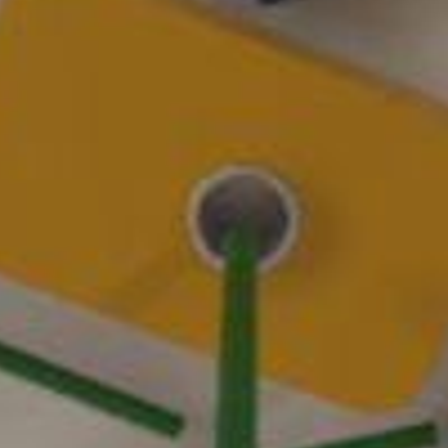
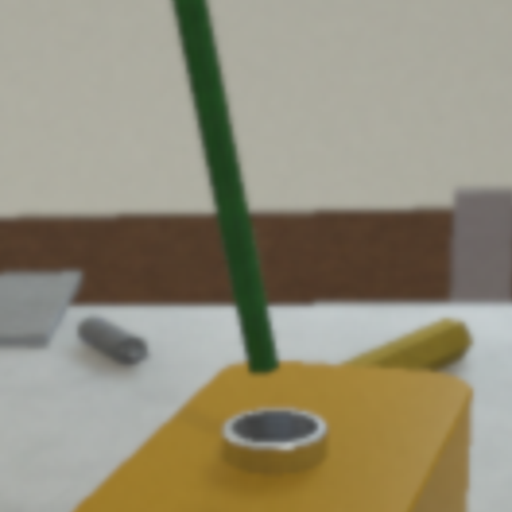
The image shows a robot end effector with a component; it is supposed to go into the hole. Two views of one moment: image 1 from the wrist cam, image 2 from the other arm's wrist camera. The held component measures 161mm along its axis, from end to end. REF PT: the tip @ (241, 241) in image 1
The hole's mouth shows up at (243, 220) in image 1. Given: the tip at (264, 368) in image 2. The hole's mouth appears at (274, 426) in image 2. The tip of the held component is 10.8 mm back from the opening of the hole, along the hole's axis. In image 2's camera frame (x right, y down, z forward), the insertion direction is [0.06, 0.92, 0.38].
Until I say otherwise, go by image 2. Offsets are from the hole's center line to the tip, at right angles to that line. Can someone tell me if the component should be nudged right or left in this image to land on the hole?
It should be nudged right.
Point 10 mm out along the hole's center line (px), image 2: (273, 372)
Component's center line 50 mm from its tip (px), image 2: (205, 76)
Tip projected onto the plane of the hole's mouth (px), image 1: (243, 230)
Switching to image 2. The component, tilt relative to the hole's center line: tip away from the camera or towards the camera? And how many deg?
Away, 2°
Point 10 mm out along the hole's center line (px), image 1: (241, 231)
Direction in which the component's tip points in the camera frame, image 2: [0.23, 0.89, 0.39]
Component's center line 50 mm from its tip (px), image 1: (237, 371)
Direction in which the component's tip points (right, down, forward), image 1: [-0.03, -0.46, 0.89]
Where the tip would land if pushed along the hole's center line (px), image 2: (265, 426)
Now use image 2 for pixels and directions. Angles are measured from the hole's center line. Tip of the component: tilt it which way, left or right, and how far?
9° to the left
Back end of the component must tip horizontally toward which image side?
Right
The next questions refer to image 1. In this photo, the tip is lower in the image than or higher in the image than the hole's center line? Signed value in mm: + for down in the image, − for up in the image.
1.6
